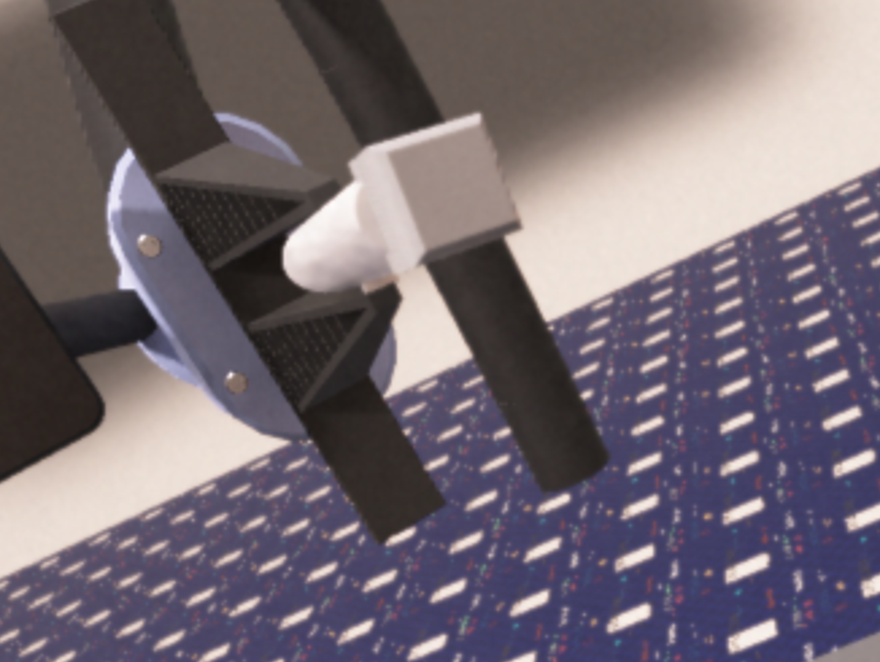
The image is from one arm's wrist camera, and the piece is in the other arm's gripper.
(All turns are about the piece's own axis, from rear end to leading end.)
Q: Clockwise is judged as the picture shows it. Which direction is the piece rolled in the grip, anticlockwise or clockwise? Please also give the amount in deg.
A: clockwise, 8°

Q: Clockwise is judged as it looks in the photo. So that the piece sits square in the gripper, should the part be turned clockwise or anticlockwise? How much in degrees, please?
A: anticlockwise, 8°

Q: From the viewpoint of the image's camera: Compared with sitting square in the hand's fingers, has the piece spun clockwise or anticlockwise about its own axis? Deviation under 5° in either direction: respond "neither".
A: clockwise
